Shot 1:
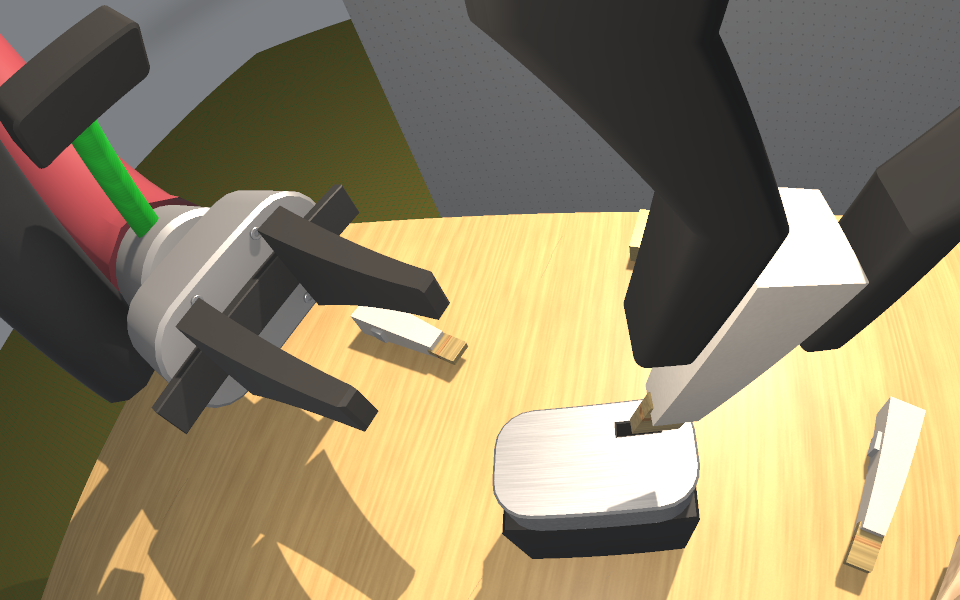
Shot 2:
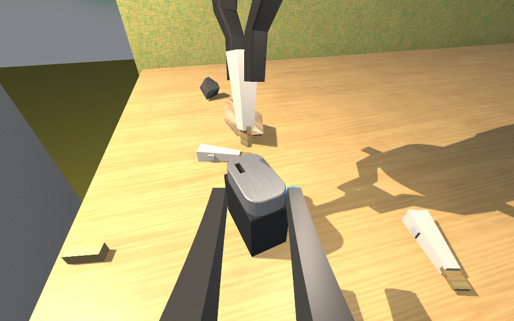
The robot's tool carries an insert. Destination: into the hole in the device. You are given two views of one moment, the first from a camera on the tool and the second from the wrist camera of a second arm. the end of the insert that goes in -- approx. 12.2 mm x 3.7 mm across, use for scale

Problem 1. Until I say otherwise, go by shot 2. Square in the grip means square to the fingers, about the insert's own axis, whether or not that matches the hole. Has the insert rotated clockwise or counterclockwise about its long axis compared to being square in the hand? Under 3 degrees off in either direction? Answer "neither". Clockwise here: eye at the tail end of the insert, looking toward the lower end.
neither
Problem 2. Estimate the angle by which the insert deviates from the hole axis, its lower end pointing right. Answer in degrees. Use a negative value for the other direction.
0
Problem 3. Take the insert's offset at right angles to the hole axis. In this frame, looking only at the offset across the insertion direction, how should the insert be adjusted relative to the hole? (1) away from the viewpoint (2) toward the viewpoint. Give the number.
2
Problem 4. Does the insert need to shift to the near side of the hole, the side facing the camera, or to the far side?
near
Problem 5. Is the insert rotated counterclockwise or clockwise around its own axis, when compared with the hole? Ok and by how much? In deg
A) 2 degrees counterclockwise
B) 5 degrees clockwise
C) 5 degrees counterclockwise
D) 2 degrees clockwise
C
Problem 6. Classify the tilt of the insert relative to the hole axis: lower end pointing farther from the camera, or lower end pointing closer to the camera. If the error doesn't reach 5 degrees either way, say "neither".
Closer
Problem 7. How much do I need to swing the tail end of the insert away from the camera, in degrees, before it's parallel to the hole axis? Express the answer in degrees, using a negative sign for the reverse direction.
-16
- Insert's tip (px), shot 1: (654, 424)
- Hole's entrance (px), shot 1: (638, 427)
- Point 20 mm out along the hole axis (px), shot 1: (637, 394)
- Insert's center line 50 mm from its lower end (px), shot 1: (740, 312)
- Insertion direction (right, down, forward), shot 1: [0.28, 0.62, 0.73]
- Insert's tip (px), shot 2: (246, 145)
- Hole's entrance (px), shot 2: (239, 167)
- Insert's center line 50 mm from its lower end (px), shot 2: (243, 79)
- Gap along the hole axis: 18 mm
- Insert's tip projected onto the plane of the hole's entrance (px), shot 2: (246, 163)
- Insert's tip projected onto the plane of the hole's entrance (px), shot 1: (652, 452)
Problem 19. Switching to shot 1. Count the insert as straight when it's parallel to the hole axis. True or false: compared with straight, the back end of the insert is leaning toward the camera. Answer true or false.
true
